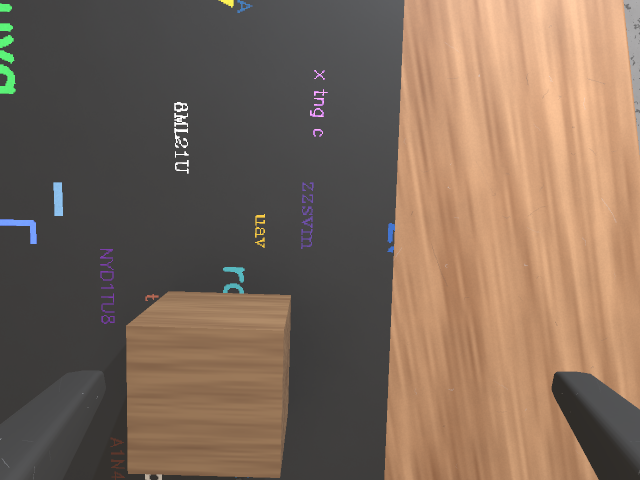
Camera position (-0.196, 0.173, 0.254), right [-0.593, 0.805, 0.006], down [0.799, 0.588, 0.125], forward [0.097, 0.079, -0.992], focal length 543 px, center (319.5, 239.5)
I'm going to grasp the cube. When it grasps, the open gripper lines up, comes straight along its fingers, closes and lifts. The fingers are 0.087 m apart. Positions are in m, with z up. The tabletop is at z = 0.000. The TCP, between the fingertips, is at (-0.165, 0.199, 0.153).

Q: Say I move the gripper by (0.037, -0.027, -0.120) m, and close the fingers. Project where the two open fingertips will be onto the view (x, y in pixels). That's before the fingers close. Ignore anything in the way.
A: (112, 302) and (321, 302)

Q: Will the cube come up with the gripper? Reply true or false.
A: true
